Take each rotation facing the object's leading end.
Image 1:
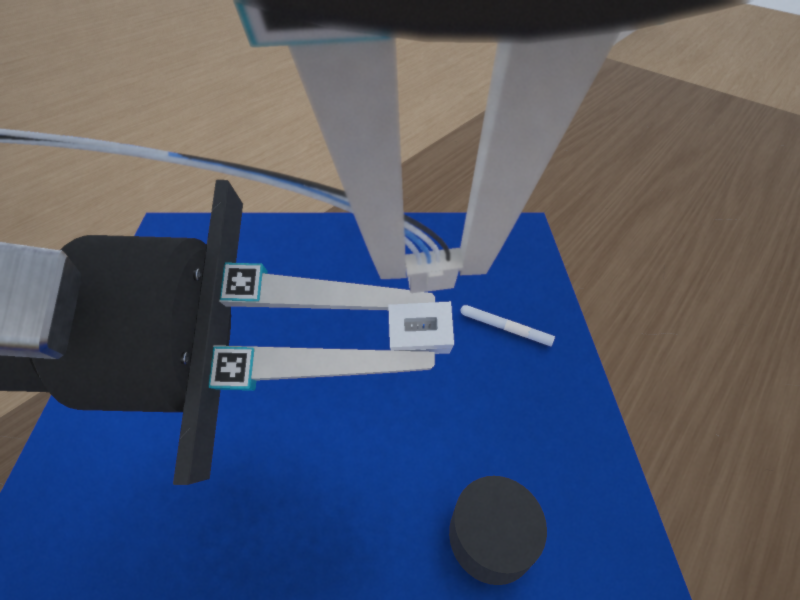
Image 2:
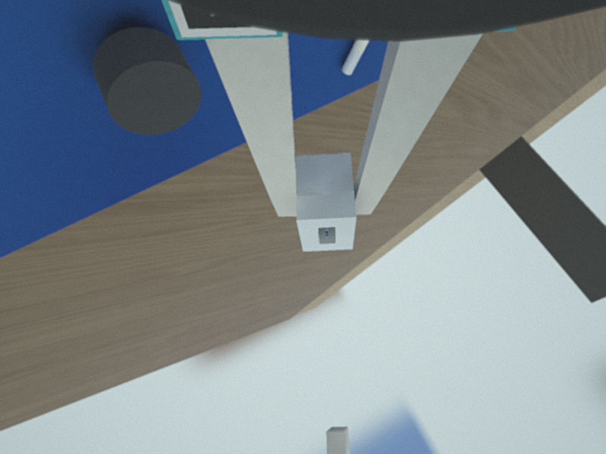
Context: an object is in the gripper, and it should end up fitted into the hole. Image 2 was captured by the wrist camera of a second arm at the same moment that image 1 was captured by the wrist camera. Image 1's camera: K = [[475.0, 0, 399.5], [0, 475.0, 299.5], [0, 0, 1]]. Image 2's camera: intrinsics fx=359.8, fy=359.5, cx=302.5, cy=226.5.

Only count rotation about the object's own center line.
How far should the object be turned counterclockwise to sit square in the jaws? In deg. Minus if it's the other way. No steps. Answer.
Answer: 5

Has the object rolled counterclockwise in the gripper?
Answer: No
